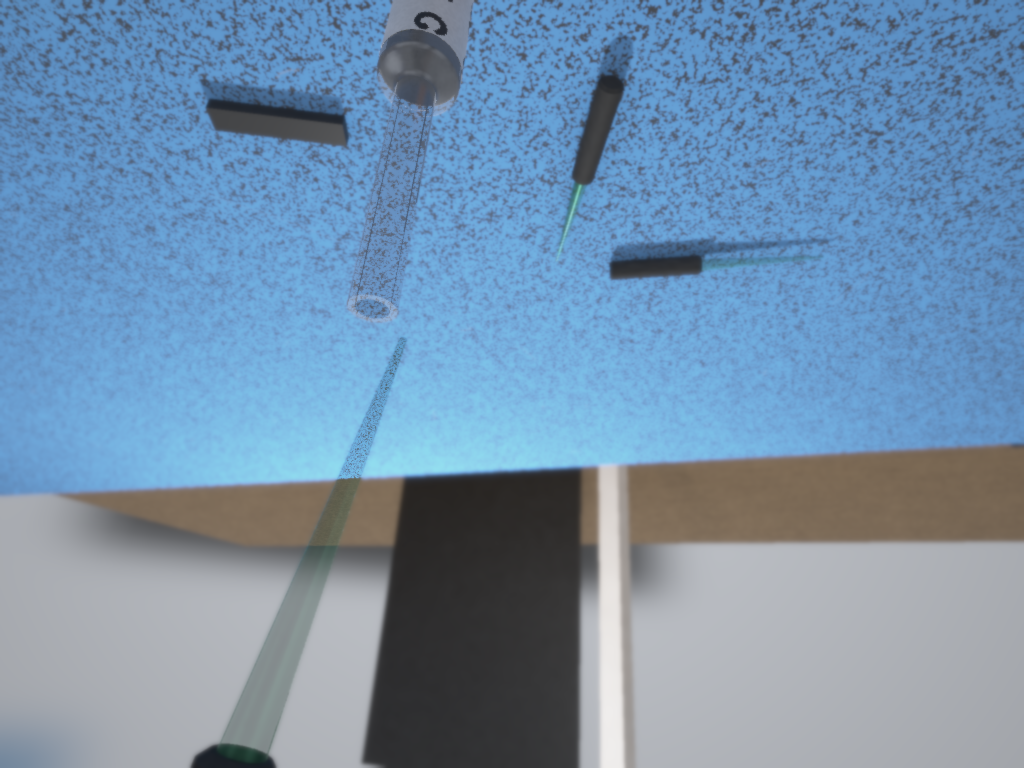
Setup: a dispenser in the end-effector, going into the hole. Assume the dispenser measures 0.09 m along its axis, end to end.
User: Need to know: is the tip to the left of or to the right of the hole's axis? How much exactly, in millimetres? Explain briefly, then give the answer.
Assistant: Tip at [403, 338], hole at [372, 309]
Gap along the axis ≈ 9.9 mm
Pushed straight in, it lands at [413, 279]
Its miss has a component of 35.1 px right
Scale that way ≈ 6.76 px/mm
Offset = 35.1 / 6.76 = 5.2 mm
Answer: 5.2 mm right
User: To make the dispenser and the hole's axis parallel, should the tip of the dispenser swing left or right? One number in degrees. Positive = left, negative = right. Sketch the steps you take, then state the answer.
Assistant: Tip at [403, 338]
30 mm back along its center line: [318, 558]
If it were straight, that would be at [365, 565]
The difference has a component of 47.8 px left
At about 8.96 px/mm, that's 47.8 / 8.96 = 5.3 mm
Its back end leans asin(5.3 / 30) = 10° that way, so its tip points right
Answer: 10
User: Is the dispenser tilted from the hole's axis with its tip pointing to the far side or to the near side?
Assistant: near side
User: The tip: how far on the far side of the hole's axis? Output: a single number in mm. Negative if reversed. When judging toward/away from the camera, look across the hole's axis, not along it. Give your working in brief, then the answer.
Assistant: Tip at [403, 338], hole at [372, 309]
Gap along the axis ≈ 9.9 mm
Pushed straight in, it lands at [413, 279]
Its miss has a component of 37.8 px to the near side
Scale that way ≈ 3.6 px/mm
Offset = 37.8 / 3.6 = 10.5 mm
Answer: -10.5
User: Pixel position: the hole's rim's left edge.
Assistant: [354, 305]
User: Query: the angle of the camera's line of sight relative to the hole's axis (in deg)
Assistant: 59
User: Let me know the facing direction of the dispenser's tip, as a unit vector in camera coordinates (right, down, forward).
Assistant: [0.25, -0.88, 0.41]
